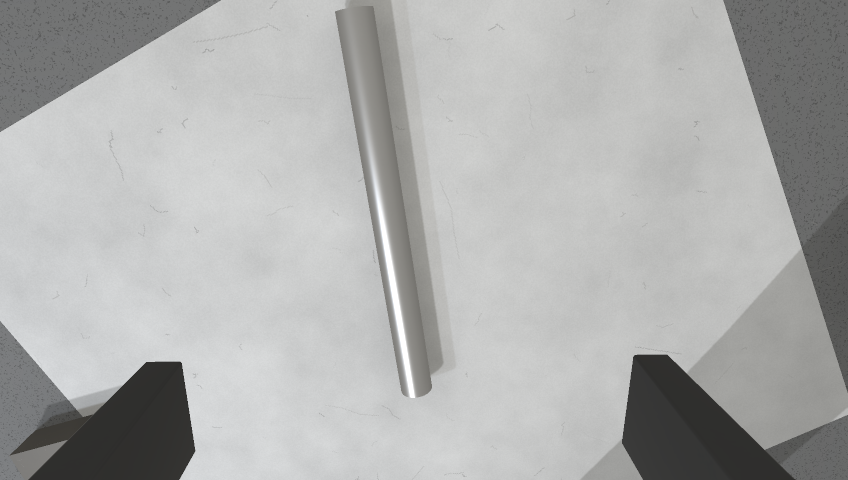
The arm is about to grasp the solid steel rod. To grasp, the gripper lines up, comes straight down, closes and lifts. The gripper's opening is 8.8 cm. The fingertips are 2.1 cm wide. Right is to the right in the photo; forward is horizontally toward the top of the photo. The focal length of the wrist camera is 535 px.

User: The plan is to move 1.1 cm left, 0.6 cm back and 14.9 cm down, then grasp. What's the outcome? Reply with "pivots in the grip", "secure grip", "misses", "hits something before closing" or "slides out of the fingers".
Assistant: misses
